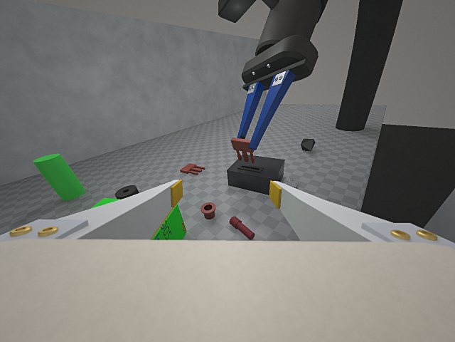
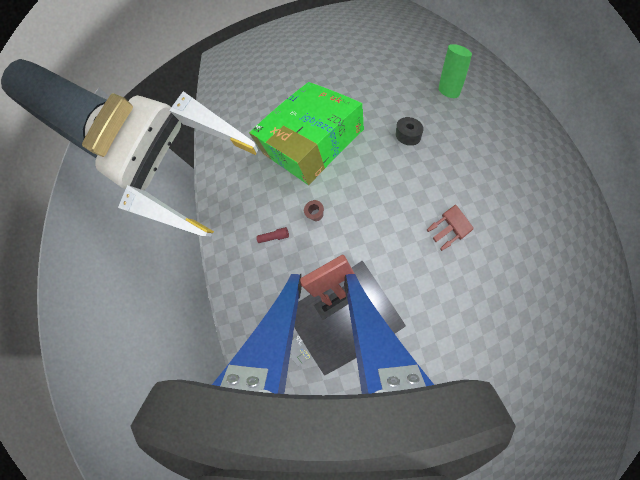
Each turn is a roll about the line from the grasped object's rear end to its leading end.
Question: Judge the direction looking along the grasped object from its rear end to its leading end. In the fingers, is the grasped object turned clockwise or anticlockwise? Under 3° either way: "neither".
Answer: anticlockwise
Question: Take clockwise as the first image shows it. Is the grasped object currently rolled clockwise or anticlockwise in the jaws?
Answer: anticlockwise
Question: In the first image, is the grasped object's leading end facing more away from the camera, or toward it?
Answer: away
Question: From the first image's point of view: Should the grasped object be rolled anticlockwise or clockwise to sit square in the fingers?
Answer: clockwise
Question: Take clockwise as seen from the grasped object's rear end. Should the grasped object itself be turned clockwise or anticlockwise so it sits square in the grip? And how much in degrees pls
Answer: 22° clockwise
